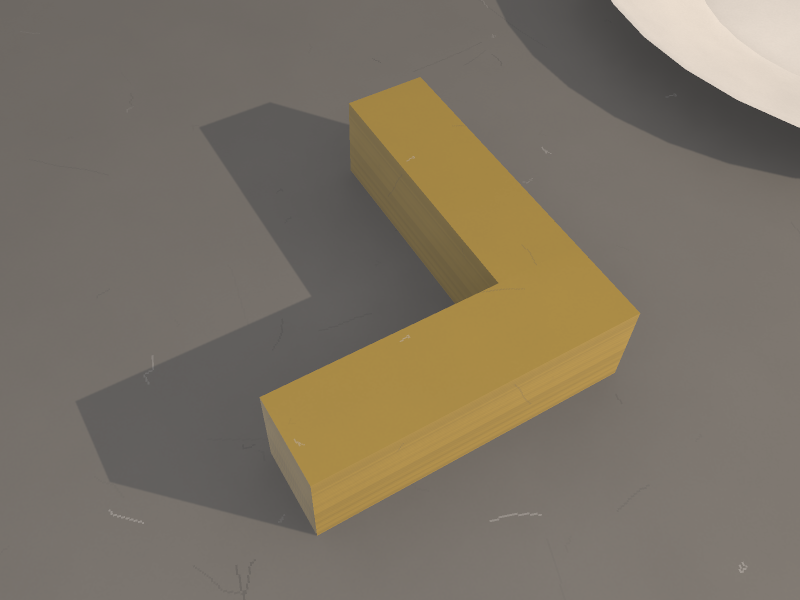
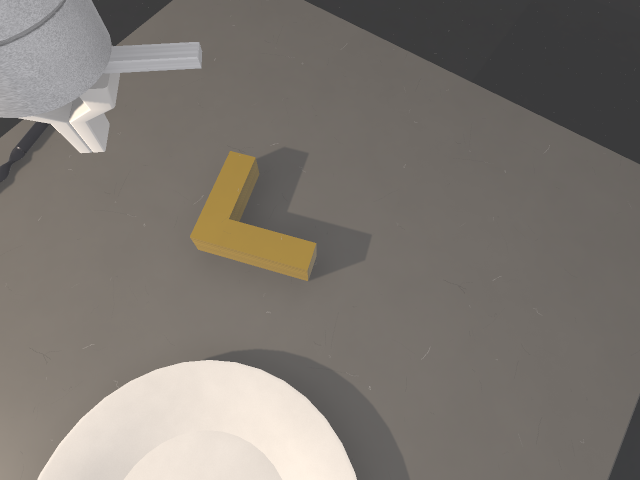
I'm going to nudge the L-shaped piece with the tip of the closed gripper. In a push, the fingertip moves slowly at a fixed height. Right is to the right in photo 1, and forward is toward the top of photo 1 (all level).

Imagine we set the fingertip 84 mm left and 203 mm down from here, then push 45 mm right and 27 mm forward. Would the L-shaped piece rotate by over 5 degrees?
Yes
